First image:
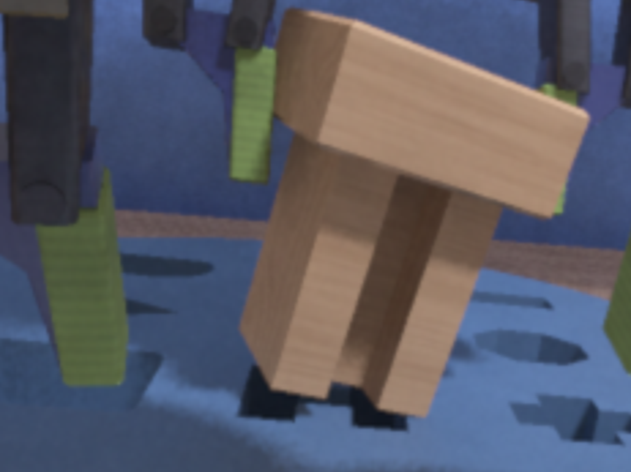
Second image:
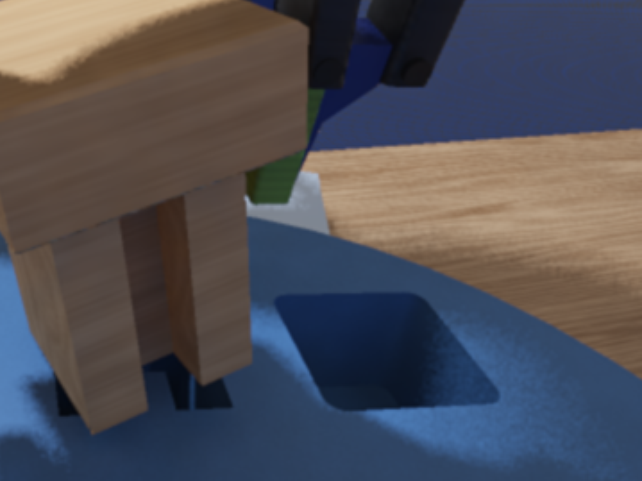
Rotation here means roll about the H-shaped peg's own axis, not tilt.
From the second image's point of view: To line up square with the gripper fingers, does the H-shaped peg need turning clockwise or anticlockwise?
clockwise
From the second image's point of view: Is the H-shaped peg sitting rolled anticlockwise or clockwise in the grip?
anticlockwise
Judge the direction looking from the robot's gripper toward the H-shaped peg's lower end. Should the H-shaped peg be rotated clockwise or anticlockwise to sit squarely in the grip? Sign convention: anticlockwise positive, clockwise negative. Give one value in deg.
-15
